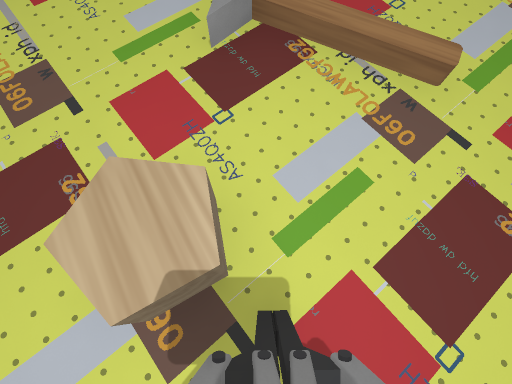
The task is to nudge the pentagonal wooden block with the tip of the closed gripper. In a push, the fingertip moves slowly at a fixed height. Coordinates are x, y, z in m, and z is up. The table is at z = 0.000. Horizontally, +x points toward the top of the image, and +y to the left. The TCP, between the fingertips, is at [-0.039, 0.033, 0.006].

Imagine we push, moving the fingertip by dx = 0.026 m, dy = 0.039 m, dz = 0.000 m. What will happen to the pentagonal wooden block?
It slides along with almost no turn.

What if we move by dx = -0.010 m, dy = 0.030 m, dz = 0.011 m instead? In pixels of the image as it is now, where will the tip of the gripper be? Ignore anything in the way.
[204, 347]

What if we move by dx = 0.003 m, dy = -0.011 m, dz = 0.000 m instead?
[295, 313]

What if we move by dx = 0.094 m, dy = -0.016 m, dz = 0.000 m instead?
[295, 151]

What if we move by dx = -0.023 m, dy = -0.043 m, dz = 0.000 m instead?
[369, 377]
